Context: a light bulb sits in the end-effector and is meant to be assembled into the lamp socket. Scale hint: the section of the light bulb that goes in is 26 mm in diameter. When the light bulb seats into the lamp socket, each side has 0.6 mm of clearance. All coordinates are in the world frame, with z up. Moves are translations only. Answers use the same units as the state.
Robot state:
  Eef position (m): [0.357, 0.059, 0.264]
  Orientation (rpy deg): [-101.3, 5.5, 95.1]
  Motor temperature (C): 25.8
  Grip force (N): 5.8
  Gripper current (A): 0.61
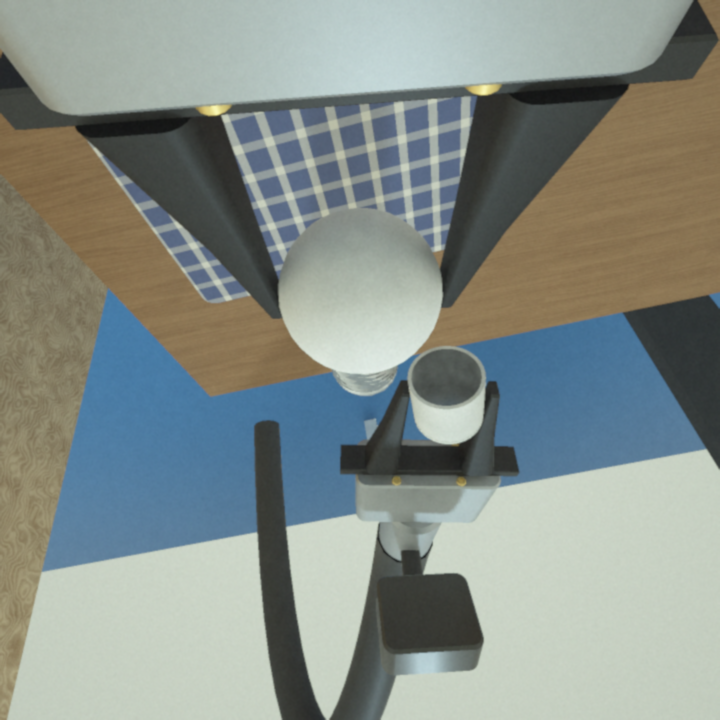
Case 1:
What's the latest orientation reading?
[-101.3, 5.5, 95.1]

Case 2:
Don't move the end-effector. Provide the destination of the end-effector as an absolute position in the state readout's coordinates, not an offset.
[0.357, 0.059, 0.264]
